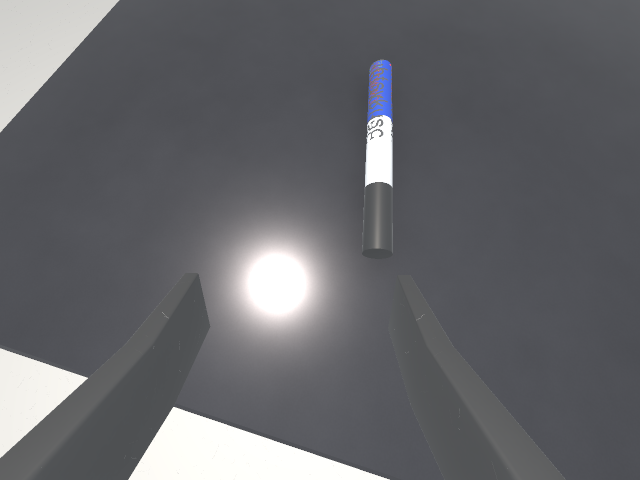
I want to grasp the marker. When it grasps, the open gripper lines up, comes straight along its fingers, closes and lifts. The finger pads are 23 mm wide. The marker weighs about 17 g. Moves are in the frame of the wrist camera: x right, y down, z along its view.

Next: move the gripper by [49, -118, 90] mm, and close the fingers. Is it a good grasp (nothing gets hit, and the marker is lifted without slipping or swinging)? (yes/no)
yes
